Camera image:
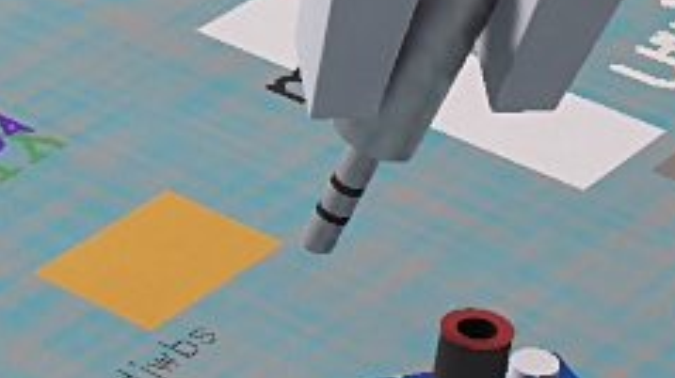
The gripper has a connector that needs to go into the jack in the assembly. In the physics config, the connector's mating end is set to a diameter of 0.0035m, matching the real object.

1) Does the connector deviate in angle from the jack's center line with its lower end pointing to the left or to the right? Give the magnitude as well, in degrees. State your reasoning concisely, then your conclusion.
Lower end at (314, 247)
20 mm back along its center line: (400, 85)
If it were straight, that would be at (339, 70)
The difference has a component of 62.9 px to the right
At about 10.55 px/mm, that's 62.9 / 10.55 = 6.0 mm
Its upper end leans asin(6.0 / 20) = 17° that way, so its lower end points to the left
So: Left, 17°
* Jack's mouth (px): (477, 328)
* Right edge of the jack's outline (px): (498, 331)
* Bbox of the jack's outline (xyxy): [456, 317, 498, 340]
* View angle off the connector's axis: 60°
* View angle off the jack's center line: 57°
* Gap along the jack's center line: 7.0 mm
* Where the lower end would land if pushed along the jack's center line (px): (306, 305)
